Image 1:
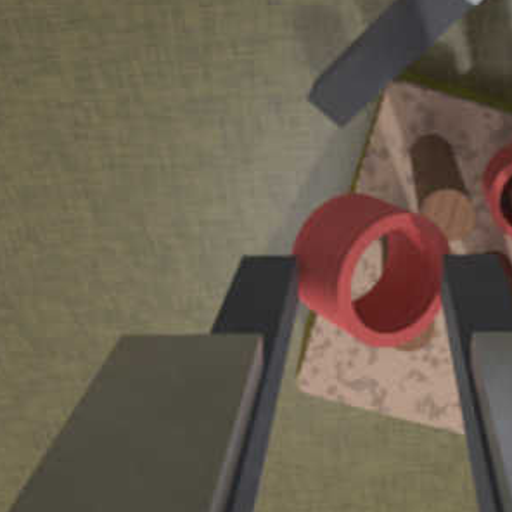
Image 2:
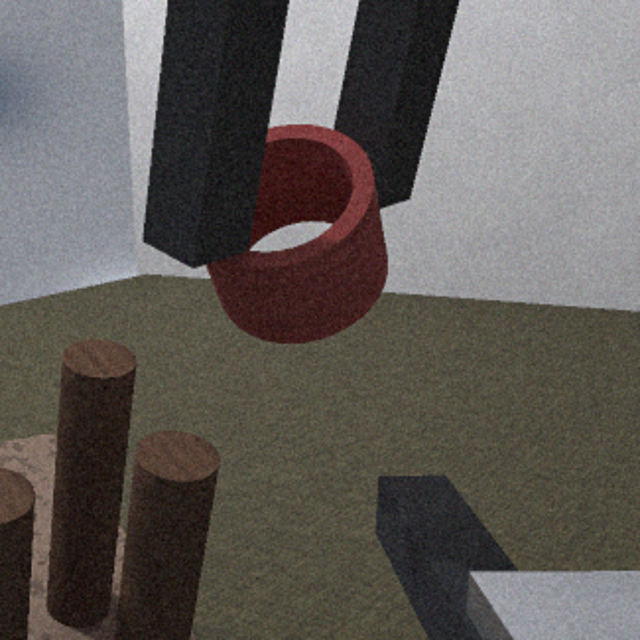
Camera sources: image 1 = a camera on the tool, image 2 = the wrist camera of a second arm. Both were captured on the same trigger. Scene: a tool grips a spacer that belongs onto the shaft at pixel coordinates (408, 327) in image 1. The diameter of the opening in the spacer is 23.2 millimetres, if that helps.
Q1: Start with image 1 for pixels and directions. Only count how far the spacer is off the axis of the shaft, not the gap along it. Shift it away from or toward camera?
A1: Away

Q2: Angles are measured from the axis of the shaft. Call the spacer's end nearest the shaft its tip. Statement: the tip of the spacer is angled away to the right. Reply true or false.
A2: false

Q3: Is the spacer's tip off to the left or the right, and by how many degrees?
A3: The left, 34°

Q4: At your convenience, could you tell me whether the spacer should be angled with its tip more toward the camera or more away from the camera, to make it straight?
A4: Toward

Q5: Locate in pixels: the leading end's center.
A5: [346, 254]

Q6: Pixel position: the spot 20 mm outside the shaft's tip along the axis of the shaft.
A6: [411, 363]

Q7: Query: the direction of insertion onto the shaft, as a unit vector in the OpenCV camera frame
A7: [-0.01, -0.28, 0.96]

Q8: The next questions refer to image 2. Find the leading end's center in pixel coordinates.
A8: [301, 274]

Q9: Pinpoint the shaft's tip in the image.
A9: [99, 358]

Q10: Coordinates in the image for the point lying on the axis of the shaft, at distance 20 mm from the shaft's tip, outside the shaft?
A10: [107, 264]

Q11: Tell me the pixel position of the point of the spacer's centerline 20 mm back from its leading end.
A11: [278, 194]

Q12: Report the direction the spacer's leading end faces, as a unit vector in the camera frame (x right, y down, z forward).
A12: [0.29, 0.53, 0.80]

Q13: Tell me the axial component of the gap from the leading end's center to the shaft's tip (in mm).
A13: 28 mm

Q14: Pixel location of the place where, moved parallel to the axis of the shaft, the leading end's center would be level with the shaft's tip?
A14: [275, 409]

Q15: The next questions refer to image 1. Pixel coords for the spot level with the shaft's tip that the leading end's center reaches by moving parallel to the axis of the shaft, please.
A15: [350, 216]

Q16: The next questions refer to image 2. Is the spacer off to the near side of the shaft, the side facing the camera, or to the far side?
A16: near
